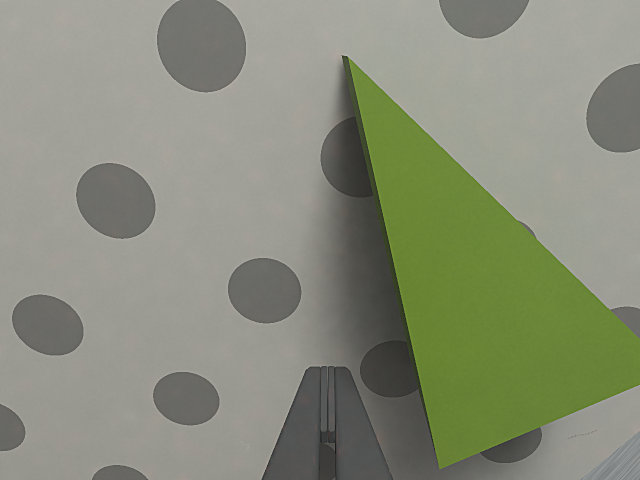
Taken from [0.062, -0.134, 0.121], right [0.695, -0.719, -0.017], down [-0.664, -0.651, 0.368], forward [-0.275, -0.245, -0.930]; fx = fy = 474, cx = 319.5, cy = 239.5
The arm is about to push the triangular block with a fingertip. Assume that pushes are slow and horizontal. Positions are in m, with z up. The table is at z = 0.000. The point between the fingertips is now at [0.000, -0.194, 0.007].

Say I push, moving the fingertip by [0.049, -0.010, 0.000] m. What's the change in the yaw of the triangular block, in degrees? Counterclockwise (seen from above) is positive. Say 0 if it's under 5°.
42

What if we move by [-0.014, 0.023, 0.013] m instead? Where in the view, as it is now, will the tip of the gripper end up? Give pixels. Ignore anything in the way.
[228, 383]

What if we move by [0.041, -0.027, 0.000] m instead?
[498, 343]

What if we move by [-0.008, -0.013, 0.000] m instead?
[339, 413]
